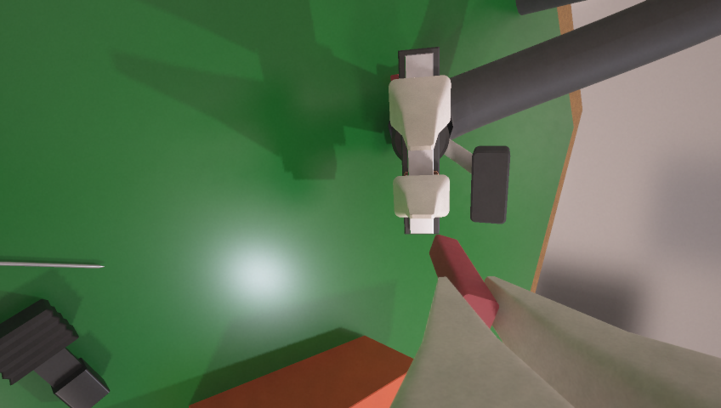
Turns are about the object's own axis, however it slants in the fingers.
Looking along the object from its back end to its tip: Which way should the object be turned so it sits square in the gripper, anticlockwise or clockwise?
anticlockwise
